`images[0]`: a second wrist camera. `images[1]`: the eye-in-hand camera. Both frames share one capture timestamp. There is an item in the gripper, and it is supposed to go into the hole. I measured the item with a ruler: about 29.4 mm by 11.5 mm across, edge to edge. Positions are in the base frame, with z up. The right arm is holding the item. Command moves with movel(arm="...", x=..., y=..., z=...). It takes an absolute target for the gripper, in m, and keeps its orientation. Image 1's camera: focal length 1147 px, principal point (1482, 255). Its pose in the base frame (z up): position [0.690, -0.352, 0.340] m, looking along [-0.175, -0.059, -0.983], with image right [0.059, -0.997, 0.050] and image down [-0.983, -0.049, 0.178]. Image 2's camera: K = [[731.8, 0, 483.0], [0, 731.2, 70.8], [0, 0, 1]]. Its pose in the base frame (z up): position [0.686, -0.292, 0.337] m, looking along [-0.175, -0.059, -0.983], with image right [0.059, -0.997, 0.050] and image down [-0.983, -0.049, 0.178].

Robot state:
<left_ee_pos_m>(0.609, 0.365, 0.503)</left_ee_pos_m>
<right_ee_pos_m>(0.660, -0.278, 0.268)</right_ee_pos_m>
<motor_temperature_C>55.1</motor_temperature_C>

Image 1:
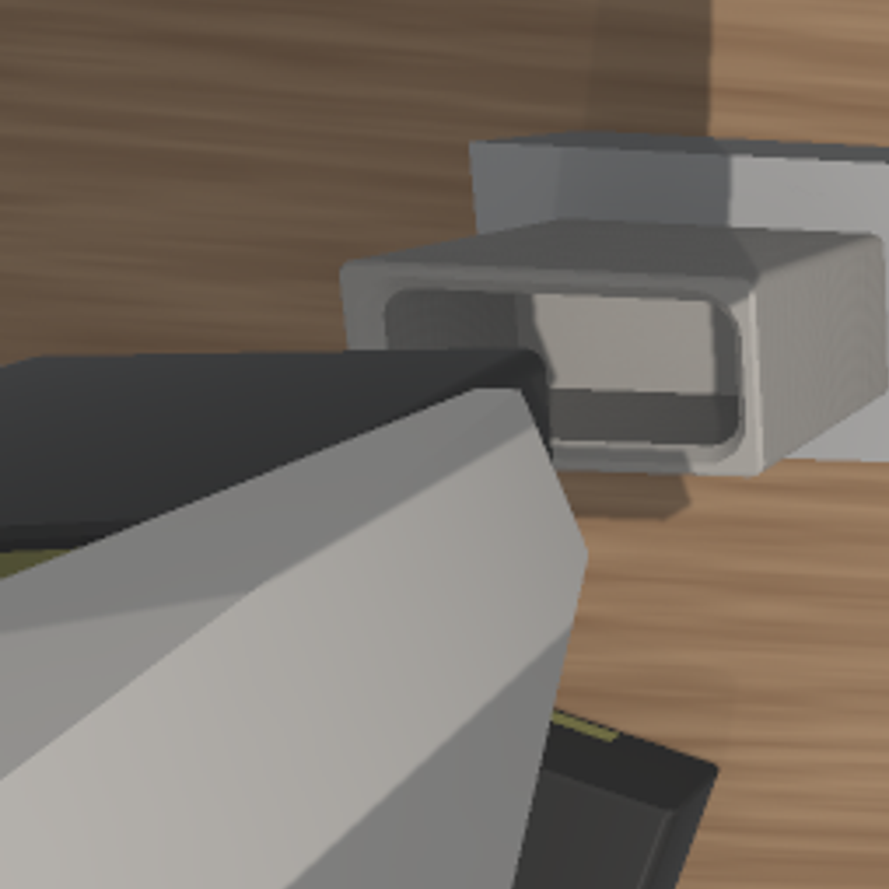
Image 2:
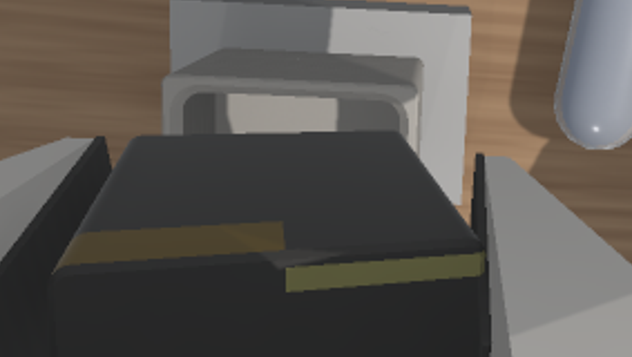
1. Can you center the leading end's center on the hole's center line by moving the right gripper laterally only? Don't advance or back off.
movel(arm="right", x=0.656, y=-0.274, z=0.268)
